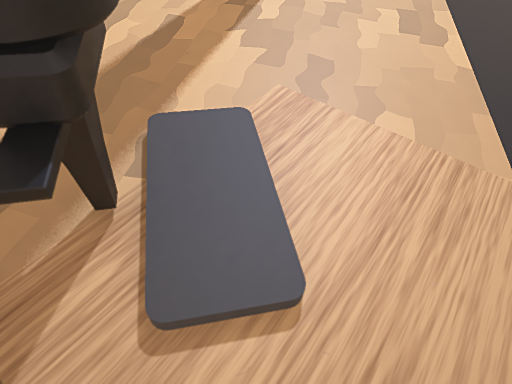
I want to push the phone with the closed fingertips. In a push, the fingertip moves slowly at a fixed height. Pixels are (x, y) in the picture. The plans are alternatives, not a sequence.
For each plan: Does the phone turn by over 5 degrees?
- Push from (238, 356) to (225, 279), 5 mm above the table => No
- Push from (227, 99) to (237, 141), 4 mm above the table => Yes
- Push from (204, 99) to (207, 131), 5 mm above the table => No
